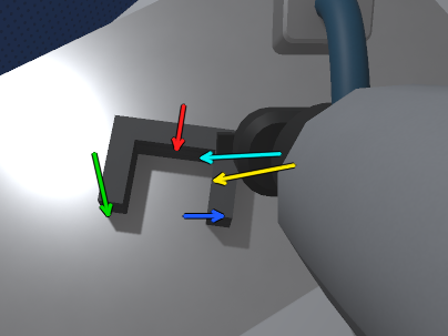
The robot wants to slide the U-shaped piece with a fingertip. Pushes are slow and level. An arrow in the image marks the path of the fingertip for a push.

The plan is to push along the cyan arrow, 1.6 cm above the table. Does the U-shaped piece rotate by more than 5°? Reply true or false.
false
